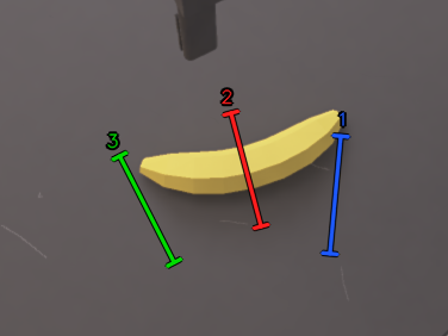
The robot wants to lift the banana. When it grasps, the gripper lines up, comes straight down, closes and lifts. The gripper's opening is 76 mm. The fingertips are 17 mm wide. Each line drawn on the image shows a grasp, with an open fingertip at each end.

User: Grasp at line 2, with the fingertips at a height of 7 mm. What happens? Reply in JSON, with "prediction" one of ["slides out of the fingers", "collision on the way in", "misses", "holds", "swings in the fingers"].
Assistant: {"prediction": "holds"}
